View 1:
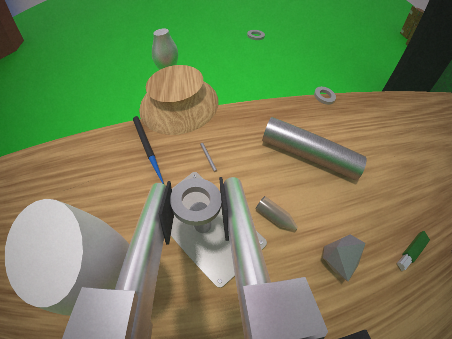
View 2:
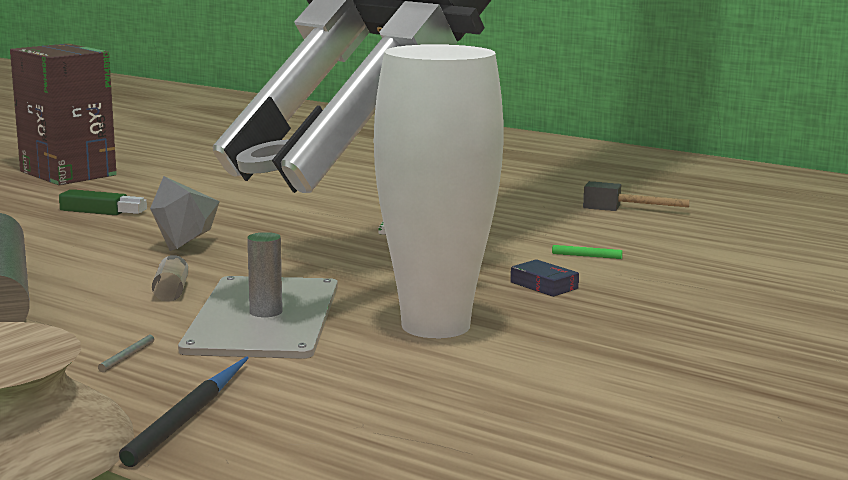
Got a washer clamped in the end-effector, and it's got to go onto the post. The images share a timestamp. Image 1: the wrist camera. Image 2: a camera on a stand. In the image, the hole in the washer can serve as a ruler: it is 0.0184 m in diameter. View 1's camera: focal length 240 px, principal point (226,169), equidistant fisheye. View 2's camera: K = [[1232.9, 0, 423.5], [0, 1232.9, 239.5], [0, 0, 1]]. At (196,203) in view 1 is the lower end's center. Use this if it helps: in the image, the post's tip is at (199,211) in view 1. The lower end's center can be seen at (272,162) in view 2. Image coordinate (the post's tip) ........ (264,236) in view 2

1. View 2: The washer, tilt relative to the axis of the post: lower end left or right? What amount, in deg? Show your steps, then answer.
Lower end at (272,162)
10 mm back along its center line: (267,142)
If it were straight, that would be at (271,141)
The difference has a component of 4.1 px left
At about 2.08 px/mm, that's 4.1 / 2.08 = 2.0 mm
Its upper end leans asin(2.0 / 10) = 12° that way, so its lower end points right
=> Right, 12°
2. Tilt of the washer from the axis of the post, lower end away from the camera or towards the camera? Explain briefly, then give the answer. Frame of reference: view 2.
If it were straight, the washer would be seen about 77° from end-on
It's seen about 74° from end-on
Its upper end leans 77 - 74 = 3° towards the camera, so its lower end points away from the camera
=> Away
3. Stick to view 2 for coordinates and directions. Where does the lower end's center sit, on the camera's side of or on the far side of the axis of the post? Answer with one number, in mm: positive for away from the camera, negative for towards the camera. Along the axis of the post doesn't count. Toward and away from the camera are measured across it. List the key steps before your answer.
View 2: lower end at (272,162), post at (264,236)
View 1: lower end at (196,203), post at (199,211)
Let g be the gap along the axis, d the offset away from view 2's camera, and s the offset to the right in view 2
s ≈ 4.9 mm
In view 2 it looks 36.4 mm out along the axis: 0.96 g + 0.28 d = 36.4
In view 1 it looks 5.6 mm out along the axis: 0.34 g - 0.75 d - 0.56 s = 5.6
Solving: g = 36.4 mm, d = 5.4 mm
=> 5.4
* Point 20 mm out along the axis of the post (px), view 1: (196,202)
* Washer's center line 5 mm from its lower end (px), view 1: (195,199)
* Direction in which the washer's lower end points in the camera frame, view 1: [-0.09, 0.65, 0.76]
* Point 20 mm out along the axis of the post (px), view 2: (262,197)
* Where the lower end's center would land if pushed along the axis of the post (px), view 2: (273,233)
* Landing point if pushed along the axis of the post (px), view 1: (200,220)
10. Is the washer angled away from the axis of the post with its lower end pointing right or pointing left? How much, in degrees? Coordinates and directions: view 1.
Left, 7°
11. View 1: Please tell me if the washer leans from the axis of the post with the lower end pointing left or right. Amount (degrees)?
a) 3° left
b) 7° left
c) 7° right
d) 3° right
b
